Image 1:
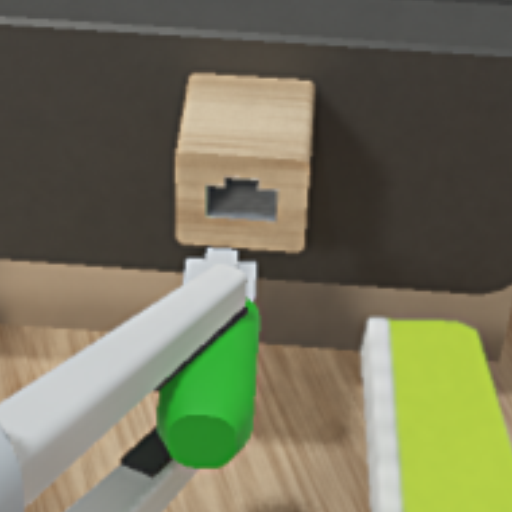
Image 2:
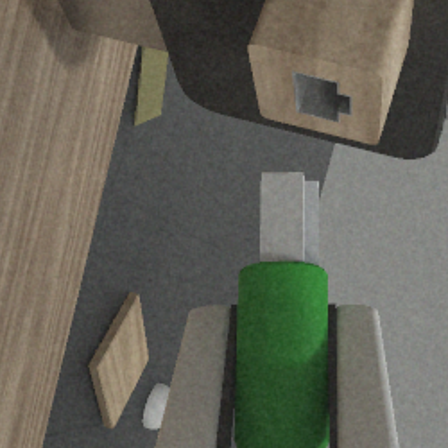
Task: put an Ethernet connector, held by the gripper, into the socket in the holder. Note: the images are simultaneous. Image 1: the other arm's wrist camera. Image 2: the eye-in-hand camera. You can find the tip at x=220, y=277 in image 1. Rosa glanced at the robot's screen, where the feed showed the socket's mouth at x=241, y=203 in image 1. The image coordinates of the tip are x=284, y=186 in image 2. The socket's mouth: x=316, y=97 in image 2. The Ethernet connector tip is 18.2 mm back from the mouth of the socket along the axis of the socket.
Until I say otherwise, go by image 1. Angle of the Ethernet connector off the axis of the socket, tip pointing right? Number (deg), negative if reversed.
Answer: -1

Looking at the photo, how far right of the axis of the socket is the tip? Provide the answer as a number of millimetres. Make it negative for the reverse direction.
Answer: -1.9

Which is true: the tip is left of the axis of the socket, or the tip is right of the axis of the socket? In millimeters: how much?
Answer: Left, 1.9 mm

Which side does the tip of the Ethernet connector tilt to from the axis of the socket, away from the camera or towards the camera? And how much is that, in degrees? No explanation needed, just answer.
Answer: Away, 17°

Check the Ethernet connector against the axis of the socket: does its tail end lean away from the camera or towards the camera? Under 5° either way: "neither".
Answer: Towards
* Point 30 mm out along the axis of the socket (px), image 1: x=225, y=330
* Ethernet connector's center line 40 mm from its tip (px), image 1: x=205, y=415
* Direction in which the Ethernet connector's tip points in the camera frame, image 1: [0.06, -0.48, 0.88]
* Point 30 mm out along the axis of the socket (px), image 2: x=263, y=255
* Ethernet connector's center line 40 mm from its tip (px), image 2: x=282, y=436
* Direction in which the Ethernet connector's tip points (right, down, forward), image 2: [-0.01, -0.95, 0.31]
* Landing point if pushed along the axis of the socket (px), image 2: x=316, y=91
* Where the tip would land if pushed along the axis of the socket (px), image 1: x=230, y=202

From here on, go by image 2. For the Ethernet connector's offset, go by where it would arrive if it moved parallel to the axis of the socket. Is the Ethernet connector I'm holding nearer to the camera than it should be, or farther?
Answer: It's nearer than it should be.
